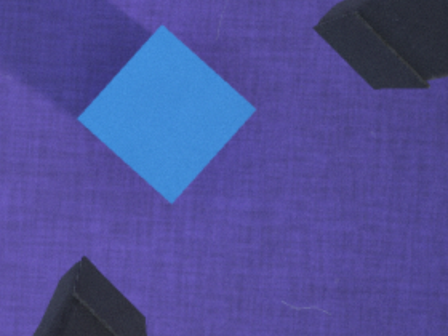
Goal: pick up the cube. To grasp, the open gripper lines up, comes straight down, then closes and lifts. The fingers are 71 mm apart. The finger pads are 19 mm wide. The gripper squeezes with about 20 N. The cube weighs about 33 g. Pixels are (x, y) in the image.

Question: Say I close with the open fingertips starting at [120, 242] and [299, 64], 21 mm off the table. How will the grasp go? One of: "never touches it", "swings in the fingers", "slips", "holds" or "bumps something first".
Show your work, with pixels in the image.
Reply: Way in: clear.
The fingers overlap it by 12 mm from their tips.
Width at the pads: 33 mm
Once gripped, the pads press on it head-on.
Weight: about 33 g
Center of mass: [162, 112], 14 mm horizontally from the middle of where it's gripped
The pads can hold that.
Answer: holds
